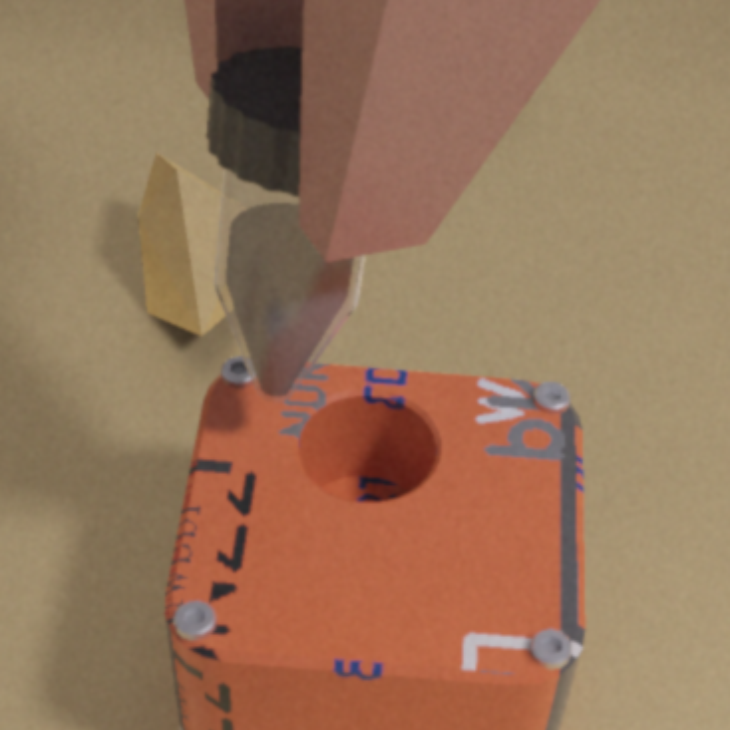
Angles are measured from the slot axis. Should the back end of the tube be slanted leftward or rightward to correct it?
It should be slanted leftward.
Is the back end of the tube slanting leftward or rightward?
It slants rightward.
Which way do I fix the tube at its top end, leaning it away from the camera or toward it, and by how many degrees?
Toward the camera, 11.7°
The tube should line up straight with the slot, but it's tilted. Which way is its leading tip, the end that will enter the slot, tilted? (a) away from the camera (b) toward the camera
b
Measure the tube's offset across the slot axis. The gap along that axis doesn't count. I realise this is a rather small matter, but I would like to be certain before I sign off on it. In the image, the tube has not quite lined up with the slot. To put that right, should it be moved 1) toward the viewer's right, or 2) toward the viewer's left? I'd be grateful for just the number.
1
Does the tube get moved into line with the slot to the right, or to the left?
right
